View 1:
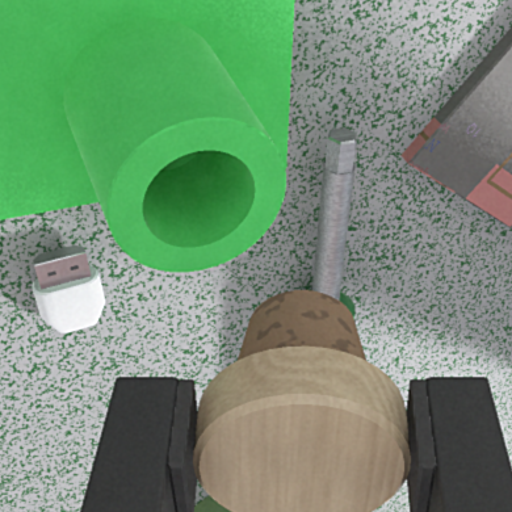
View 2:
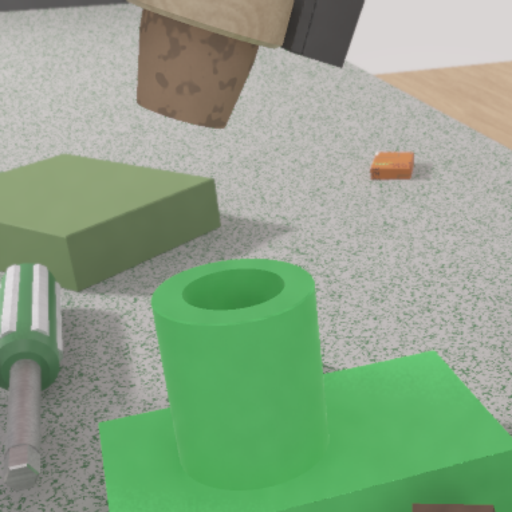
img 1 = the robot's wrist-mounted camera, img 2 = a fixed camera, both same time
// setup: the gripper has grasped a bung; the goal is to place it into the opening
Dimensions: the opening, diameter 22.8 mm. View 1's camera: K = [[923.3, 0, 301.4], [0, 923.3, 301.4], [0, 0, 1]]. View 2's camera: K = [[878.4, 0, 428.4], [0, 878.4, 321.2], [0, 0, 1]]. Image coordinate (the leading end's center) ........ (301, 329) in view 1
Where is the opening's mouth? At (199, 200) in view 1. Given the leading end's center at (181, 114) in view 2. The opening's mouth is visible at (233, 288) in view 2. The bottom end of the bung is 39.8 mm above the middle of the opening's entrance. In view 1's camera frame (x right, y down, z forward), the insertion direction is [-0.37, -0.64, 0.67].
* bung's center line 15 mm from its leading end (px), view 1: (301, 397)
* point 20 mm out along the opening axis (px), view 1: (232, 263)
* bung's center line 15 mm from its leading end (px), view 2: (199, 40)
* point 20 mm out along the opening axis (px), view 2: (222, 203)
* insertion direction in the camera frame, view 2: [0.03, 0.90, 0.44]
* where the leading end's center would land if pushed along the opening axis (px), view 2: (208, 292)
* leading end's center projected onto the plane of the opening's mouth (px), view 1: (227, 195)
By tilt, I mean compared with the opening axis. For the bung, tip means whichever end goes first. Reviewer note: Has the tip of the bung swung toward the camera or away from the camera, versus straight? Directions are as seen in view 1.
The tip has swung 8° away from the camera.
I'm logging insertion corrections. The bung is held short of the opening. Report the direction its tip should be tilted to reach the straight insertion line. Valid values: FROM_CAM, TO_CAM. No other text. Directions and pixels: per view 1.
TO_CAM
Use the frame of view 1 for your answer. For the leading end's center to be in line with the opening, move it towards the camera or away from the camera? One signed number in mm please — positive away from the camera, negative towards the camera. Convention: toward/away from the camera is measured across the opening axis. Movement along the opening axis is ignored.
-2.0
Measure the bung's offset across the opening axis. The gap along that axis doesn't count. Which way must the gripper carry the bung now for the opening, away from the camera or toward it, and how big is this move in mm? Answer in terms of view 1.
Toward the camera, 2.0 mm.
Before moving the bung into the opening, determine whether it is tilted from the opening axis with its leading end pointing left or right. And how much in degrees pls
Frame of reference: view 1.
20° right
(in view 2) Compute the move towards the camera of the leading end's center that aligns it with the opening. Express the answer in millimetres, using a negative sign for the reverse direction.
-0.8
